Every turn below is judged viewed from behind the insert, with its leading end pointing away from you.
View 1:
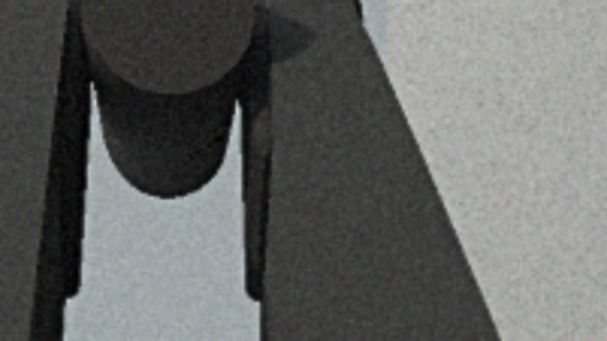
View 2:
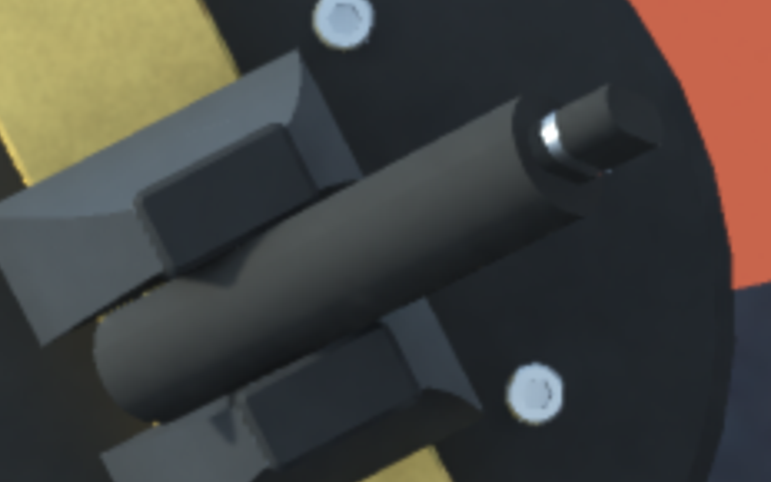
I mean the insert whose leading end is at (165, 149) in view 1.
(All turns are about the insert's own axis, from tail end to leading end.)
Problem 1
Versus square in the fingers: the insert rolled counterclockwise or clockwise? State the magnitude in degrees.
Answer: counterclockwise, 32°
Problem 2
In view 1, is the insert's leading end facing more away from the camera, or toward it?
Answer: away
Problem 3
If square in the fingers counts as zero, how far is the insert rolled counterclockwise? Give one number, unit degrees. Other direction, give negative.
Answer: 32
